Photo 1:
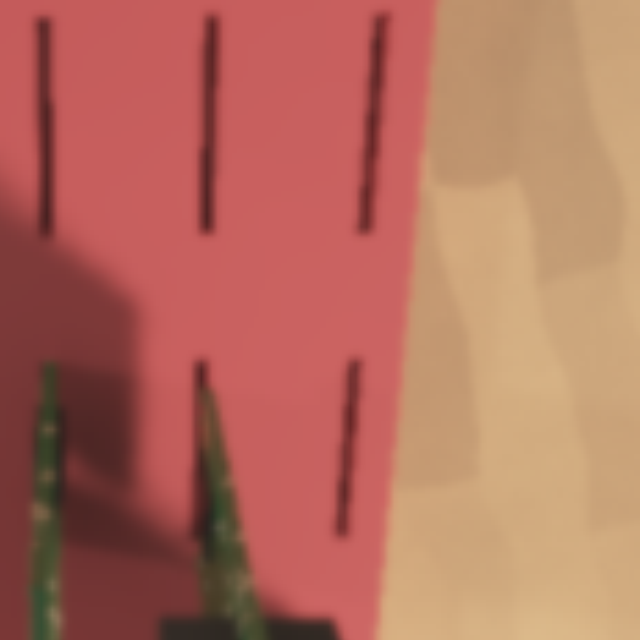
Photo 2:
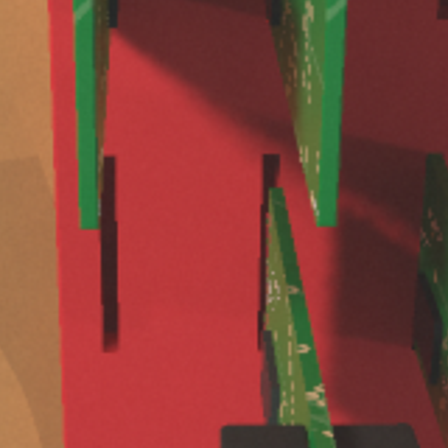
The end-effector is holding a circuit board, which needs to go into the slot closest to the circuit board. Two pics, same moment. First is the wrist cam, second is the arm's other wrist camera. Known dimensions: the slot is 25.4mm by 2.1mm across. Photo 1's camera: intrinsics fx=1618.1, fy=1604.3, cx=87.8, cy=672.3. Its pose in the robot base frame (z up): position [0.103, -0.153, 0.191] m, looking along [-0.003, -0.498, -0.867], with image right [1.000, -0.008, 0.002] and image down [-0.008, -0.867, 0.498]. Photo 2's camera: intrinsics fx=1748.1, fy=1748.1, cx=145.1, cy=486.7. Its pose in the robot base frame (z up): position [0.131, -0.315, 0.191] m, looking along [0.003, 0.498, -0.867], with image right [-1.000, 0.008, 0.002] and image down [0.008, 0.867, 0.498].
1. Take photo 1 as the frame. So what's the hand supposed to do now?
It's lined up and straight, so push it straight in.
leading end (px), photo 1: [205, 480]
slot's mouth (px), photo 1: [200, 452]
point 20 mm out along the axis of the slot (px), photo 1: [210, 515]
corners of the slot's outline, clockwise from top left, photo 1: [194, 359], [210, 359], [205, 540], [189, 540]
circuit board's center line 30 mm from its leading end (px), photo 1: [223, 589]
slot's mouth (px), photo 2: [268, 255]
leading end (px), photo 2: [272, 288]
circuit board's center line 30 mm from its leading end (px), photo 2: [291, 406]
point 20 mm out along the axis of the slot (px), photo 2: [279, 324]
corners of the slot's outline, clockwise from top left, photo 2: [262, 154], [280, 154], [273, 350], [257, 350]
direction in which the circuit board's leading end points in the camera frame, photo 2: [0.00, -0.49, 0.87]
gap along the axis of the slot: 10 mm
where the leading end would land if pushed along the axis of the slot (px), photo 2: [267, 256]
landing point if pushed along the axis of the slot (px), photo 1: [200, 451]
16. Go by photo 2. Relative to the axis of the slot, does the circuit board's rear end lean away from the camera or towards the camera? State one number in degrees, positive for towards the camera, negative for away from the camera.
0
